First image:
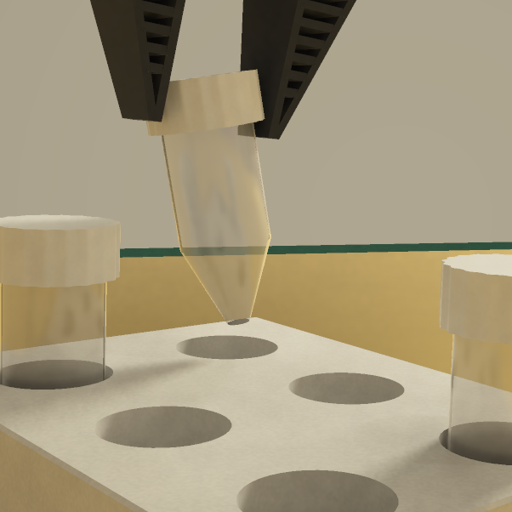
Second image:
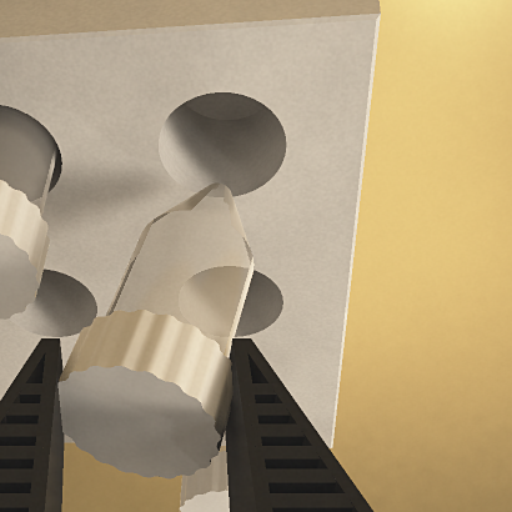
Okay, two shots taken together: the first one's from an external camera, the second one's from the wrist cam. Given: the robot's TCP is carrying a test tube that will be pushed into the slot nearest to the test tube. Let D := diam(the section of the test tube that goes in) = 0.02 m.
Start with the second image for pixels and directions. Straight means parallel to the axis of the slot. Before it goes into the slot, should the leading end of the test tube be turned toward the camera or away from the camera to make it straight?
toward

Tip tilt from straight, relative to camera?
3.5° away from the camera.

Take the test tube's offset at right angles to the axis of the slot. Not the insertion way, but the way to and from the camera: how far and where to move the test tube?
5.0 mm closer to the camera

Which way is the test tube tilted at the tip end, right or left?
Right
